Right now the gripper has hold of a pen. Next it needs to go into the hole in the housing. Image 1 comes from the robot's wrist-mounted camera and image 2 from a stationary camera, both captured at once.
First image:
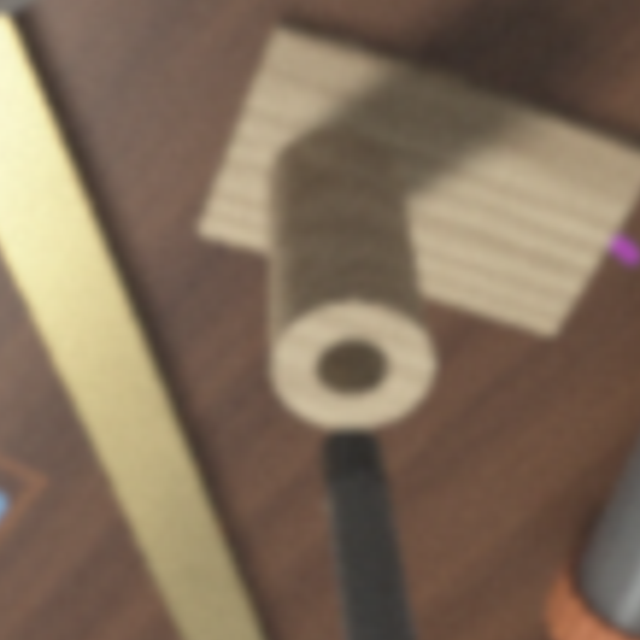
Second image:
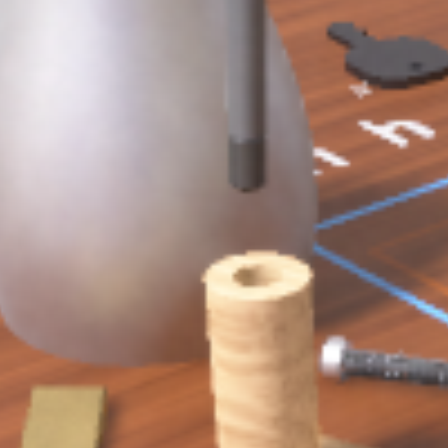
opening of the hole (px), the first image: [352, 367]
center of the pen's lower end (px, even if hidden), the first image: [350, 445]
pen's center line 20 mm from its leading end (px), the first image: [367, 554]
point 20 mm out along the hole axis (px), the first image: [362, 472]
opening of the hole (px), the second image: [257, 276]
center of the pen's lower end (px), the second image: [247, 187]
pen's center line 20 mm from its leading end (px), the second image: [246, 84]
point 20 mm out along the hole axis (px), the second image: [250, 179]
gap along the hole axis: 17 mm
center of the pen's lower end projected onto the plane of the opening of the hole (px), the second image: [253, 271]
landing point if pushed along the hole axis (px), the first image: [342, 355]
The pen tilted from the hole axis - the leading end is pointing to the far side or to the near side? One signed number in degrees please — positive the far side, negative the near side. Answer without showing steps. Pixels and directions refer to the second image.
-4.5
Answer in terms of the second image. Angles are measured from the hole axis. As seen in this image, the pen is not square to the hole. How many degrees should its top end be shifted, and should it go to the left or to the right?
3.4 degrees, to the left
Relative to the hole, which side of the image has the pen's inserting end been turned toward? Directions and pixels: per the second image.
Left
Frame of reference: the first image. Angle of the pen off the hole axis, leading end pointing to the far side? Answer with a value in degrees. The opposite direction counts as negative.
5.1
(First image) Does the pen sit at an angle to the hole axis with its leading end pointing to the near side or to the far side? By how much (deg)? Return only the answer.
5.1° to the far side
